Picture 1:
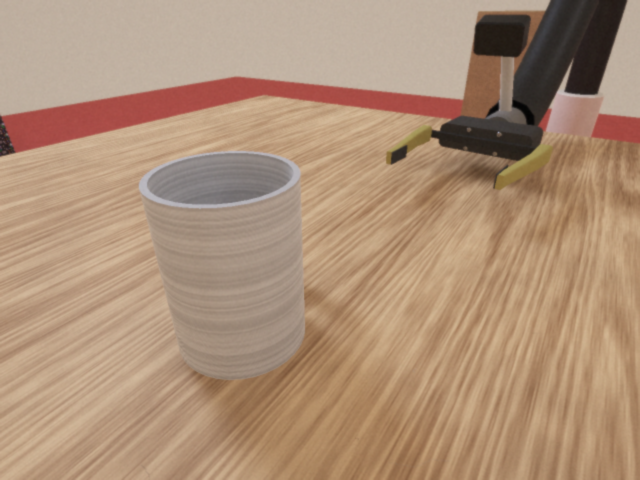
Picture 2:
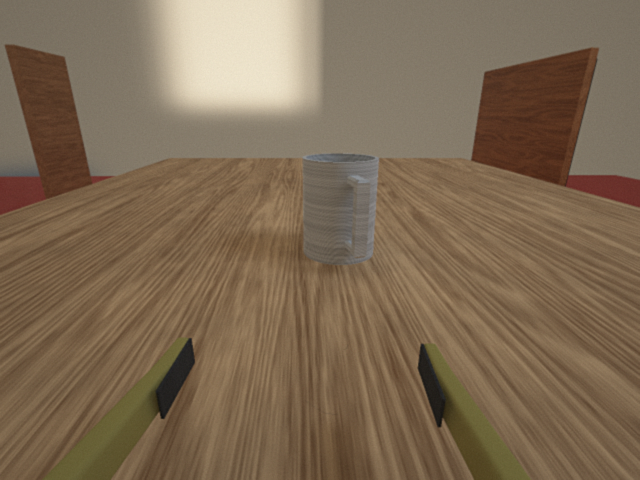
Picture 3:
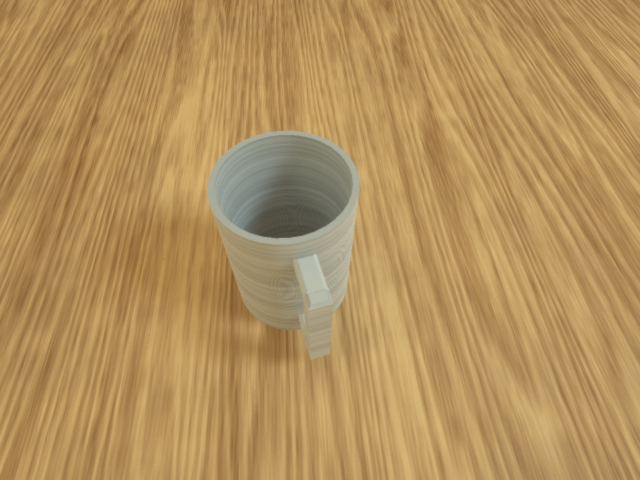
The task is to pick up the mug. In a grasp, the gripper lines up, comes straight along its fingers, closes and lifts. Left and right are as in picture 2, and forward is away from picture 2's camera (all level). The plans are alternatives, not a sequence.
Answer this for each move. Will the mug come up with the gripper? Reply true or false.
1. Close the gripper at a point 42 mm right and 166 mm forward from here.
false
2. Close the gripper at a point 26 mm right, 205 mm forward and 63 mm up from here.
false
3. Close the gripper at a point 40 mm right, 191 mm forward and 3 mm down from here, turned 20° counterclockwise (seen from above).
true
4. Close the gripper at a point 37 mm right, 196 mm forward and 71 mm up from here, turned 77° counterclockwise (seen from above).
false
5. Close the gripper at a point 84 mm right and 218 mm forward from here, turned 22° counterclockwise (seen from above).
false
